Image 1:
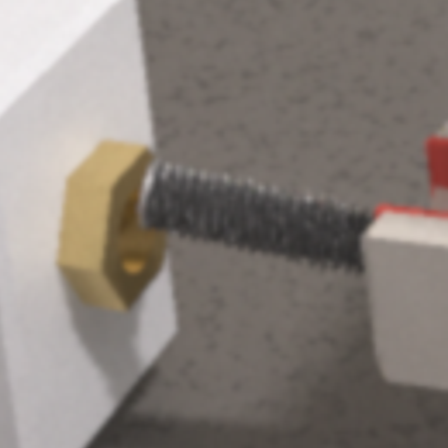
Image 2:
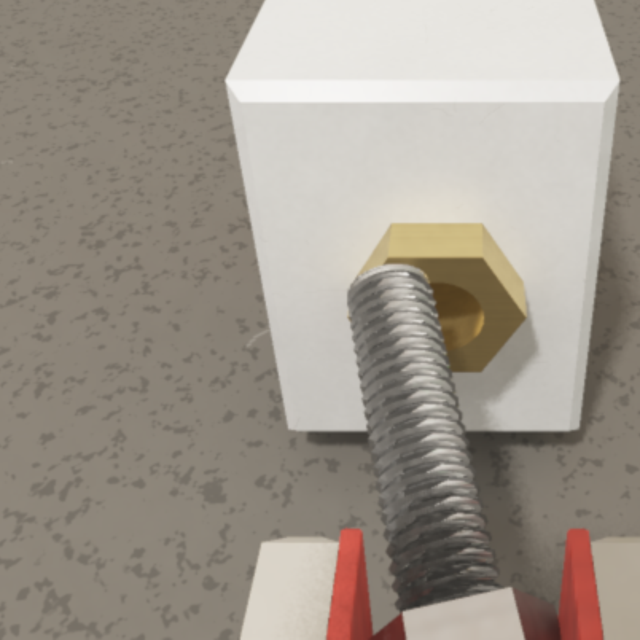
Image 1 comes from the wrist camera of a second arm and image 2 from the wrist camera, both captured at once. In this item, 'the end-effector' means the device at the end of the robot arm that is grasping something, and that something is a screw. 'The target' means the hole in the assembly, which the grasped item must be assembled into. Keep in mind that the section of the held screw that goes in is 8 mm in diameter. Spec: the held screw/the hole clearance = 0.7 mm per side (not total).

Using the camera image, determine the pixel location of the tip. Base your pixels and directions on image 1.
(146, 193)
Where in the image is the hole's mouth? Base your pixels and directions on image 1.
(138, 228)
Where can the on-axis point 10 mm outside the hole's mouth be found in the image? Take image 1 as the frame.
(220, 241)
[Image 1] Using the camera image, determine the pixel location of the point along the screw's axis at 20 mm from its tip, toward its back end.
(330, 234)
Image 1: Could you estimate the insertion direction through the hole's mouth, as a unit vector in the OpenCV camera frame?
[-0.89, -0.06, 0.45]
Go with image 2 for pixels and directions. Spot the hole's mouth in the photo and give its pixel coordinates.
(436, 318)
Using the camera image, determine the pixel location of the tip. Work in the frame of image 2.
(387, 288)
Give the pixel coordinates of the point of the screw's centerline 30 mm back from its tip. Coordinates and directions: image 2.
(456, 630)
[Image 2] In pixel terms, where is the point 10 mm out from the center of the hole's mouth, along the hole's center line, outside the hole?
(434, 392)
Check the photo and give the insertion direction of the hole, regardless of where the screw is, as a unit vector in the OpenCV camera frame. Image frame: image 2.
[0.00, -0.58, 0.81]
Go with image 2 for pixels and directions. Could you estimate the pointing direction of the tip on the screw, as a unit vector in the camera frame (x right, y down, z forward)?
[-0.22, -0.74, 0.64]
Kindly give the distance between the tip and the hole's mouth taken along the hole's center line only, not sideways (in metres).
0.0041 m
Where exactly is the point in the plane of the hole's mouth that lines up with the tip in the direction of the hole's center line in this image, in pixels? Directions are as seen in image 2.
(390, 261)
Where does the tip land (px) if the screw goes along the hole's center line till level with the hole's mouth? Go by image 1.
(112, 188)
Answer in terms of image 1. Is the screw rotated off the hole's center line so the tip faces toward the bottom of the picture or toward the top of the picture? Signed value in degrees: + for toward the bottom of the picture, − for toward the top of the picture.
-4
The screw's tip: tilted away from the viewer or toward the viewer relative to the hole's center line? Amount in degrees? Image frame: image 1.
Toward, 18°
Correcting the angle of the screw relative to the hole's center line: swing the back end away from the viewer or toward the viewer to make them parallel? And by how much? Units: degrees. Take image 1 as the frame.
Toward, 18°
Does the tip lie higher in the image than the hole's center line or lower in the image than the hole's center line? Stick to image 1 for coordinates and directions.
Higher
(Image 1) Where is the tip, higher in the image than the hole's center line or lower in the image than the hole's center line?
Higher
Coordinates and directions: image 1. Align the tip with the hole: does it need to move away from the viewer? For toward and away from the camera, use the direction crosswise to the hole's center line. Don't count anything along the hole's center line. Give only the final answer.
Yes
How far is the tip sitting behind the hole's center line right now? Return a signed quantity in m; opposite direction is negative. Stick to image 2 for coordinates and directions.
-0.0070
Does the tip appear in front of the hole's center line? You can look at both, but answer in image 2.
Yes
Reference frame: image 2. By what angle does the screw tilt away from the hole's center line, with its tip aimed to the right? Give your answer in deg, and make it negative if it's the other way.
-14
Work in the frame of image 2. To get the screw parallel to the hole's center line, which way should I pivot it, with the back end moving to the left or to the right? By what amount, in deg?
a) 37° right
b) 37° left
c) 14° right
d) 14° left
d
